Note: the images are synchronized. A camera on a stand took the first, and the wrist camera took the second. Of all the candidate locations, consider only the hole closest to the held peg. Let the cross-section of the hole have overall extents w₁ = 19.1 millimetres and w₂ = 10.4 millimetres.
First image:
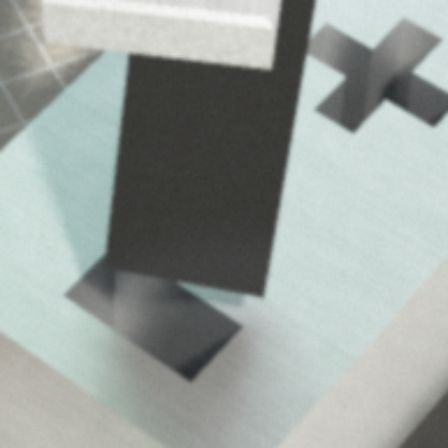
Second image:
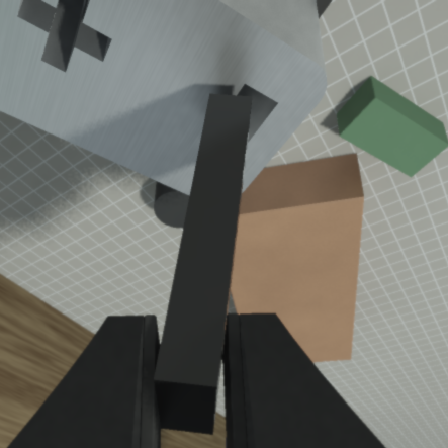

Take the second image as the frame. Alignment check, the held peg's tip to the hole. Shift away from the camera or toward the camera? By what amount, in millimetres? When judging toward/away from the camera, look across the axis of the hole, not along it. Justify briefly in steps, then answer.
The second image: tip at (228, 131), hole at (240, 122)
The first image: tip at (188, 250), hole at (152, 310)
Let g be the gap along the axis, d the offset away from the second image's camera, and s the offset to the right in the second image
s ≈ -3.1 mm
In the second image it looks 1.8 mm out along the axis: 0.59 g + 0.8 d + 0.01 s = 1.8
In the first image it looks 4.0 mm across the axis (right is positive): -1.0 d - 0.04 s = 4.0
Solving: g = 8.4 mm, d = -3.9 mm
Answer: away, 3.9 mm
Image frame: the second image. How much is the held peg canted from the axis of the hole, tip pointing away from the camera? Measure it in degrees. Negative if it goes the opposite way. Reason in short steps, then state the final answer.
If it were straight, the held peg would be seen about 37° from end-on
It's seen about 34° from end-on
Its rear end leans 37 - 34 = 3° toward the camera, so its tip points away from the camera
Answer: 3
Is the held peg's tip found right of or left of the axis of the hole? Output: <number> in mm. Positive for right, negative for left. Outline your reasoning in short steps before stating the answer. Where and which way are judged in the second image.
Tip at (228, 131), hole at (240, 122)
Gap along the axis ≈ 8.4 mm
Pushed straight in, it lands at (228, 109)
Its miss has a component of 12.0 px left
Scale that way ≈ 3.82 px/mm
Offset = 12.0 / 3.82 = 3.1 mm
Answer: -3.1
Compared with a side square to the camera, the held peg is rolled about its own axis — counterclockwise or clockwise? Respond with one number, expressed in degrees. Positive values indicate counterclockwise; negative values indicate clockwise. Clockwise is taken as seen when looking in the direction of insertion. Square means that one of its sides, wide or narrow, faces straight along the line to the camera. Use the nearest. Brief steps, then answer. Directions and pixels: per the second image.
Across its tip, its midline runs from (208, 129) to (248, 132)
Square to the camera, that would run from (208, 128) to (248, 134)
So it's rolled about 5° counterclockwise
Answer: 5
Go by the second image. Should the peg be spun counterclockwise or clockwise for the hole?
Clockwise
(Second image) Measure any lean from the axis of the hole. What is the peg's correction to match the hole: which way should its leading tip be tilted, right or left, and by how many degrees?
Left, 5 degrees
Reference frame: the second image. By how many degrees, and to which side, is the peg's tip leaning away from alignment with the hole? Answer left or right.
5 degrees, right
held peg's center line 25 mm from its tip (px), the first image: (210, 103)
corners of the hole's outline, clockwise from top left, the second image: (244, 83), (278, 103), (237, 156), (205, 140)
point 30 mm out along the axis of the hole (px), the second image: (241, 205)
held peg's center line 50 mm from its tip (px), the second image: (205, 283)
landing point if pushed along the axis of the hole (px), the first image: (186, 292)
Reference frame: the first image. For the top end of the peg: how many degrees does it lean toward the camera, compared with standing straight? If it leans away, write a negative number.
-5°
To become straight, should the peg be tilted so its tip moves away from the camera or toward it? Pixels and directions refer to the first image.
It should be tilted so its tip moves away from the camera.
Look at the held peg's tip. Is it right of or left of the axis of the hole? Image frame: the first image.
right
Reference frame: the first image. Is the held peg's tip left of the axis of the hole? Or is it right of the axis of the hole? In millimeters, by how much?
right, 3.9 mm
